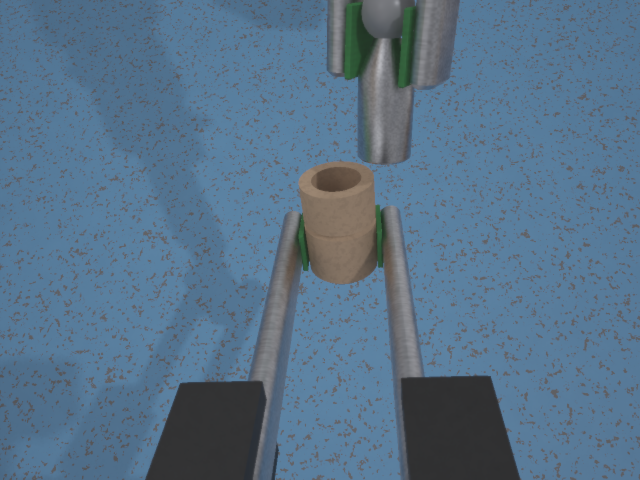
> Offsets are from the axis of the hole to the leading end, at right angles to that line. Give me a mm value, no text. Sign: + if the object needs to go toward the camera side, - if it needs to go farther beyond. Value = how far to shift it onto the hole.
-8.5
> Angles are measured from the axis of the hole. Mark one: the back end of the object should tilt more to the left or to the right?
left
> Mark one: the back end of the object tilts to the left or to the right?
right
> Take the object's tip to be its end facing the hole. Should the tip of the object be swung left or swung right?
It should be swung right.
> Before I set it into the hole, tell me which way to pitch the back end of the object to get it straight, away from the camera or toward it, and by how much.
Toward the camera by 8°
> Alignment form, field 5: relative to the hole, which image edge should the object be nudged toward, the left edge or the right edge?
Left edge
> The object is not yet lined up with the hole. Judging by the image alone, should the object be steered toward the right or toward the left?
Toward the left
